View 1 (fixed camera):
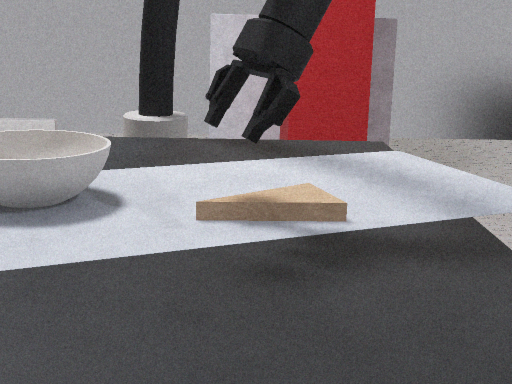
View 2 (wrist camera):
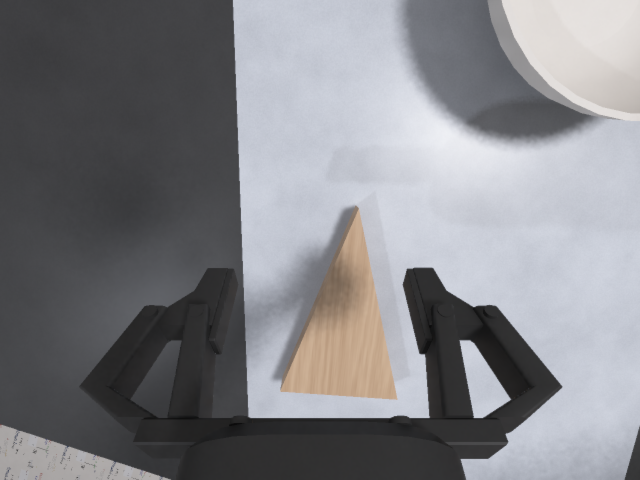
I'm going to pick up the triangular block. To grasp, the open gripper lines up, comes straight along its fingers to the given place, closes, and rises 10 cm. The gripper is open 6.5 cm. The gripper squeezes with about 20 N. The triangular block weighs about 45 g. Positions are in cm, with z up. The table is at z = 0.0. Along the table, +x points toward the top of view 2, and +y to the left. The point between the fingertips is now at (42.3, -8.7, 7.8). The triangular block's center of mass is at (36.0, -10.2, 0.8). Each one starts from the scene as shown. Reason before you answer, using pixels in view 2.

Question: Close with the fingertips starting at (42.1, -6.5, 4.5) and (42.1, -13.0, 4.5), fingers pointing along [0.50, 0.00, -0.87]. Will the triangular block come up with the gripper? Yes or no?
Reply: Open fingertips: (276, 257) and (410, 257)
Their height above the table: 4.5 cm
Way in: clear.
Between the pads: nothing. They close 3.1 cm short of it.
Answer: No

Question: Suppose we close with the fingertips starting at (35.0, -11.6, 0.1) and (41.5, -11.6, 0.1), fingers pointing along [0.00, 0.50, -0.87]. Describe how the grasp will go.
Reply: Open fingertips: (363, 340) and (367, 247)
Their height above the table: 0.1 cm
Way in: a finger hits the triangular block at (389, 362).
Answer: A finger hits the triangular block on the way in.
